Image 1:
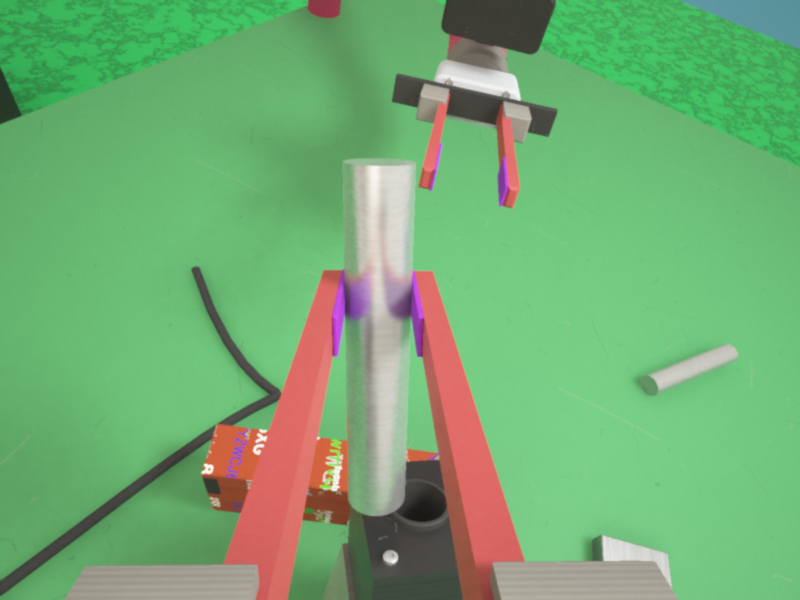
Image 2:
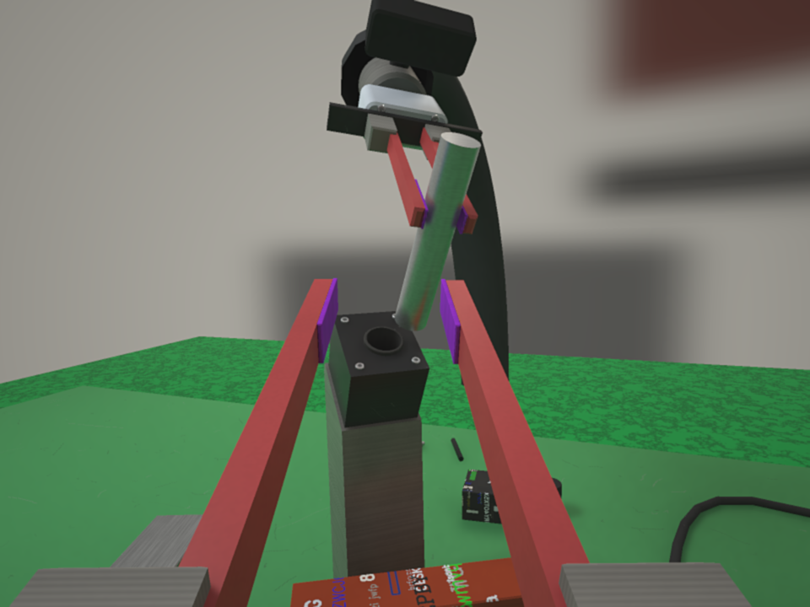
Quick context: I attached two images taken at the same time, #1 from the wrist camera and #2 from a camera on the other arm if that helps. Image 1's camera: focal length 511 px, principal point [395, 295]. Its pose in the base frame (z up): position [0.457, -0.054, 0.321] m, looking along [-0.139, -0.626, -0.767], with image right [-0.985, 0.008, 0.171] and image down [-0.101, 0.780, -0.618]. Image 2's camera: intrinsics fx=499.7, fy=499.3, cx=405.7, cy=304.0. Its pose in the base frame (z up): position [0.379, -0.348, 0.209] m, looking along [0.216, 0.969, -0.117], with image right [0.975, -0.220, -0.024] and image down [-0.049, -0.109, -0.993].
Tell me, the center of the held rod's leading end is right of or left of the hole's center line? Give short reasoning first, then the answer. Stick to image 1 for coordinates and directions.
Tip at [376, 494], hole at [418, 500]
Gap along the axis ≈ 7.2 mm
Pushed straight in, it lands at [374, 514]
Its miss has a component of 42.1 px left
Scale that way ≈ 3.31 px/mm
Offset = 42.1 / 3.31 = 12.7 mm
Final answer: left
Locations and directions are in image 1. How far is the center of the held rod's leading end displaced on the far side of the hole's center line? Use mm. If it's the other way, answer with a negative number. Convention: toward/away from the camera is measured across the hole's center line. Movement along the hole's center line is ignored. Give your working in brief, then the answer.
Image 1: tip at [376, 494], hole at [418, 500]
Image 2: tip at [410, 320], hole at [384, 338]
Let g be the gap along the axis, d the offset away from image 1's camera, and s the offset to the right in image 1
s ≈ -12.7 mm
In image 1 it looks -0.2 mm out along the axis: 0.75 g + 0.66 d + 0.03 s = -0.2
In image 2 it looks 11.4 mm out along the axis: 0.76 g - 0.65 d - 0.07 s = 11.4
Solving: g = 7.1 mm, d = -7.8 mm
Final answer: -7.8
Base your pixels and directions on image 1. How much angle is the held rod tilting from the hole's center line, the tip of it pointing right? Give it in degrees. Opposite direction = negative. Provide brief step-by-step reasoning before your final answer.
Tip at [376, 494]
50 mm back along its center line: [377, 338]
If it were straight, that would be at [389, 337]
The difference has a component of 11.9 px left
At about 3.88 px/mm, that's 11.9 / 3.88 = 3.1 mm
Its tail end leans asin(3.1 / 50) = 4° that way, so its tip points right
Final answer: +4
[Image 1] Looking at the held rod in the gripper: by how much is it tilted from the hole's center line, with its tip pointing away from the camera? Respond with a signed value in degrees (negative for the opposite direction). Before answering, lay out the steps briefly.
If it were straight, the held rod would be seen about 49° from end-on
It's seen about 48° from end-on
Its tail end leans 49 - 48 = 1° towards the camera, so its tip points away from the camera
Final answer: +1
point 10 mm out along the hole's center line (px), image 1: [421, 473]
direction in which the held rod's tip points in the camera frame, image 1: [-0.02, 0.94, 0.35]
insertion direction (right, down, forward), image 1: [-0.08, 0.94, 0.34]
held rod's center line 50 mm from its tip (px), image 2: [434, 235]
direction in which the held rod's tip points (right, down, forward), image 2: [-0.21, 0.79, 0.57]
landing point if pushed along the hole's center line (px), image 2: [408, 331]
